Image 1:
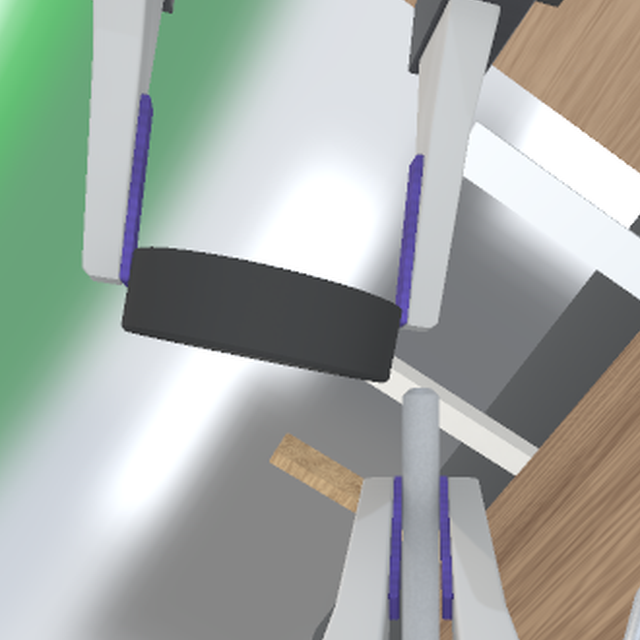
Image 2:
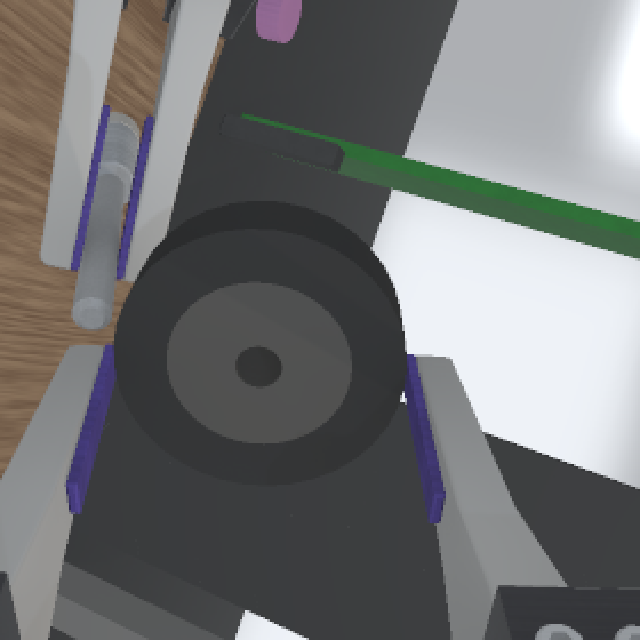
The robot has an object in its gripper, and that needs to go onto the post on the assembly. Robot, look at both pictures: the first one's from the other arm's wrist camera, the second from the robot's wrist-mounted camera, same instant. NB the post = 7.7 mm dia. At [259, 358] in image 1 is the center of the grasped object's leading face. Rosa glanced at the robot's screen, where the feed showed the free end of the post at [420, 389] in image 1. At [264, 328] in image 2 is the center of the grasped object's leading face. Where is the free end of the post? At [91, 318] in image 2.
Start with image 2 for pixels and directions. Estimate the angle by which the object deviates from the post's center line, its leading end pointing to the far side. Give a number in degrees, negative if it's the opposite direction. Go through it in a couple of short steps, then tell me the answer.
Leading end at [264, 328]
10 mm back along its center line: [260, 354]
If it were straight, that would be at [269, 359]
The difference has a component of 5.1 px to the near side
At about 4.47 px/mm, that's 5.1 / 4.47 = 1.1 mm
Its tail end leans asin(1.1 / 10) = 6° that way, so its leading end points to the far side
Answer: +6
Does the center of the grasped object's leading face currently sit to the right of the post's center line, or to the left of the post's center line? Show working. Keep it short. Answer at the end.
Leading end at [264, 328], post at [91, 318]
Gap along the axis ≈ 5.3 mm
Pushed straight on, it lands at [262, 313]
Its miss has a component of 171.0 px right
Scale that way ≈ 5.18 px/mm
Offset = 171.0 / 5.18 = 33.0 mm
Answer: right
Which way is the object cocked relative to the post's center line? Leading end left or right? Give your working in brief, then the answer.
Leading end at [264, 328]
10 mm back along its center line: [260, 354]
If it were straight, that would be at [269, 359]
The difference has a component of 9.4 px left
At about 5.5 px/mm, that's 9.4 / 5.5 = 1.7 mm
Its tail end leans asin(1.7 / 10) = 10° that way, so its leading end points right
Answer: right
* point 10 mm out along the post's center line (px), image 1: [420, 341]
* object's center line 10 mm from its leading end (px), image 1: [268, 308]
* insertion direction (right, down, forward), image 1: [0.00, 1.00, -0.01]
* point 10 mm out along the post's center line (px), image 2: [87, 348]
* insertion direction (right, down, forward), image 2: [-0.10, -0.56, 0.83]
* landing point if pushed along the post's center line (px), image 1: [259, 385]
